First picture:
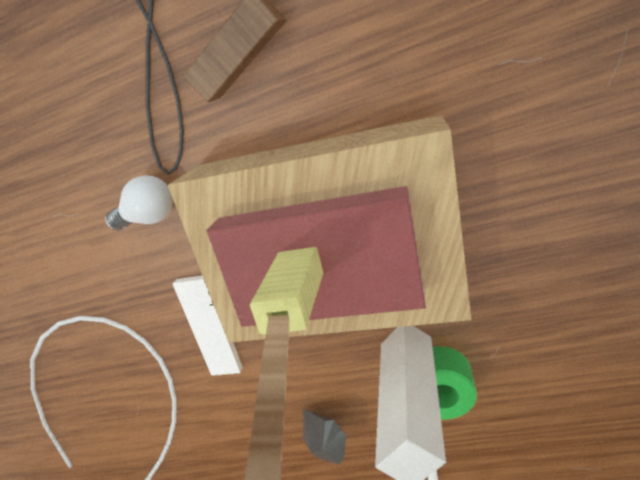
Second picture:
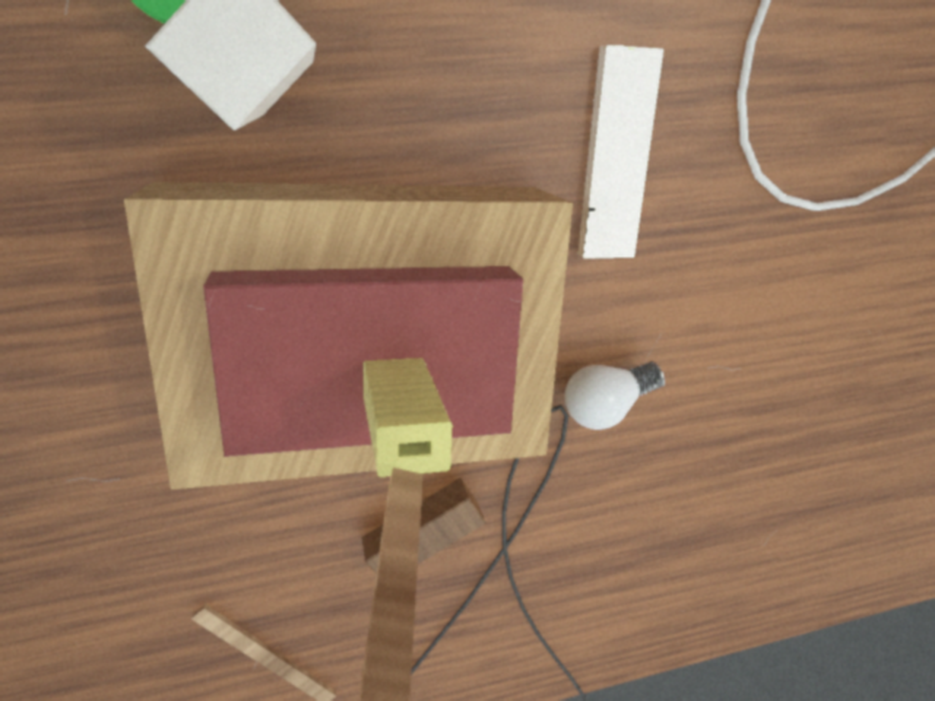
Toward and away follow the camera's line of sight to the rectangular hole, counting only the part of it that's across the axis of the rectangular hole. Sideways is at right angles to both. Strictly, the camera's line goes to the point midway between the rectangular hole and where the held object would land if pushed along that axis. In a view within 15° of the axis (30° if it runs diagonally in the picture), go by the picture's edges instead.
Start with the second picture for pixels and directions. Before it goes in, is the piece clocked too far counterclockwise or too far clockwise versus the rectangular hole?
clockwise
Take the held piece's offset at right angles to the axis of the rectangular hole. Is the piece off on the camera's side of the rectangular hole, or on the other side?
the other side
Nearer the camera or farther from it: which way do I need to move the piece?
Nearer the camera.
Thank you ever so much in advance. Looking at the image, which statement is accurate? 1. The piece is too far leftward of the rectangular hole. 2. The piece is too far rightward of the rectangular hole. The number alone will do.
1
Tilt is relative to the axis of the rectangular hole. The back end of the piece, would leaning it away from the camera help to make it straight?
Yes
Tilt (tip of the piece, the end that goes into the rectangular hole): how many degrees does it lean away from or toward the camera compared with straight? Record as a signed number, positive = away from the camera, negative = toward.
2°
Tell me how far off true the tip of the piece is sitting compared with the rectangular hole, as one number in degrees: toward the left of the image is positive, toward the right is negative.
-11°
